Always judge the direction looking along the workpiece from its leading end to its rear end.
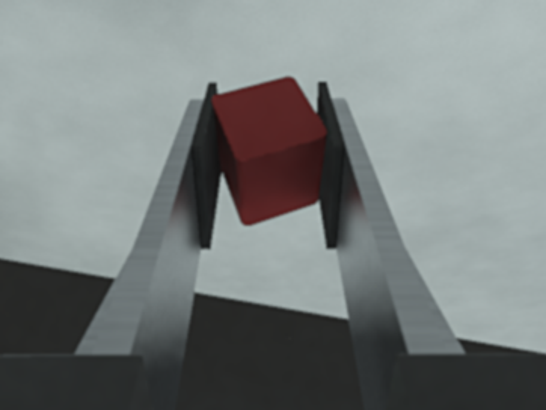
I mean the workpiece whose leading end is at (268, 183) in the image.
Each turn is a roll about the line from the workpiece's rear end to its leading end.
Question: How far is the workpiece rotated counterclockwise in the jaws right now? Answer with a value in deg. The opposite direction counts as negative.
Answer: -20
